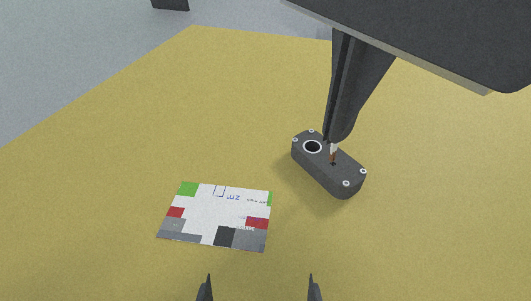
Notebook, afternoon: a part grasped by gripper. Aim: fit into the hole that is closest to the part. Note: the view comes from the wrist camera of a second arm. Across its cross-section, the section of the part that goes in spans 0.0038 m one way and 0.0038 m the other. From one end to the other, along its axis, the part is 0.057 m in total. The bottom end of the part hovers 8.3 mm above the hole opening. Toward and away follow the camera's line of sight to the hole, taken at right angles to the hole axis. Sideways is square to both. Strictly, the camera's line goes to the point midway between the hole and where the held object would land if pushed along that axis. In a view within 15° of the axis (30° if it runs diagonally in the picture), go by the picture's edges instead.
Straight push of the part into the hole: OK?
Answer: No. Swing the part's back end 2° right and 4° farther from the camera, pivoting on its tip. Twist it 6° counterclockwise, as seen from its back end. Shift the part 2 mm right and 5 mm farther from the camera. Then slide it straight in.
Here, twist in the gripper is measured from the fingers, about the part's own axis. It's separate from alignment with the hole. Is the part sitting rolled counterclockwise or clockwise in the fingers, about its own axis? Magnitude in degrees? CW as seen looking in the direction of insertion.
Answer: Unclear from this view: somewhere between 42° clockwise and 32° counterclockwise. A closer look or another angle would help.
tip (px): (331, 160)
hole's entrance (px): (333, 163)
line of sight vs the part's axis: 39°
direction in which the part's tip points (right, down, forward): [0.08, 0.65, 0.75]
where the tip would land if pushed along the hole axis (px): (329, 166)
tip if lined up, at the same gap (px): (334, 157)
